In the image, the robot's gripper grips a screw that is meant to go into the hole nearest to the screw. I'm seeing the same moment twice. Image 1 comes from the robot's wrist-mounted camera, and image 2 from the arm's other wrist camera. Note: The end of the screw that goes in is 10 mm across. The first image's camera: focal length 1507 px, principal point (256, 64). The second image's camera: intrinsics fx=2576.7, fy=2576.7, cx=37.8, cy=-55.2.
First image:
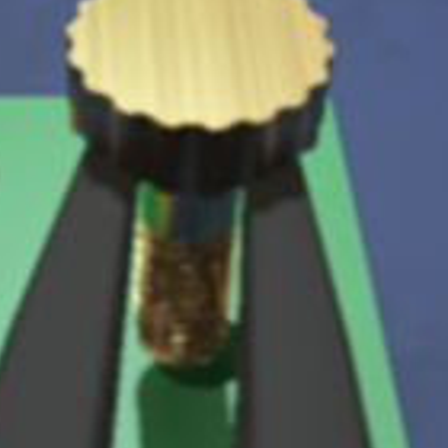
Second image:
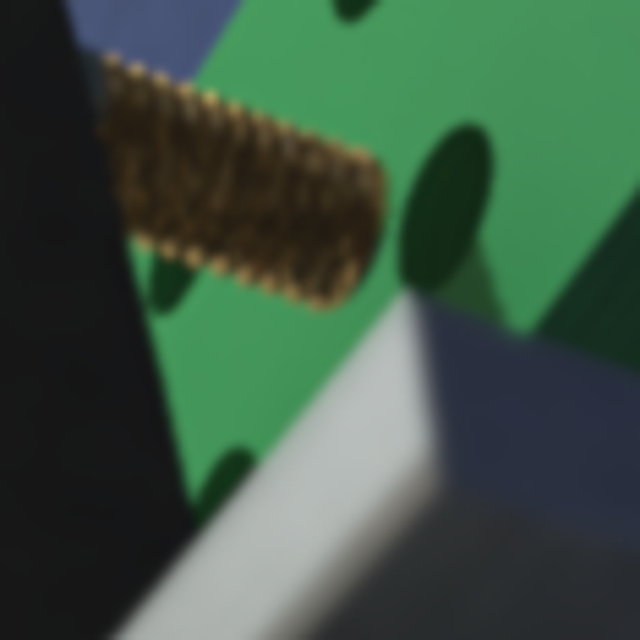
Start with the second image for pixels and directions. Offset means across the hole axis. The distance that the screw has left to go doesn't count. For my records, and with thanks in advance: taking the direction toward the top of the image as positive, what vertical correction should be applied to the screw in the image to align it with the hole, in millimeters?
+3.3 mm

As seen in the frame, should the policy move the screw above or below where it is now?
Above

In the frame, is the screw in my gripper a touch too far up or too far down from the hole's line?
down
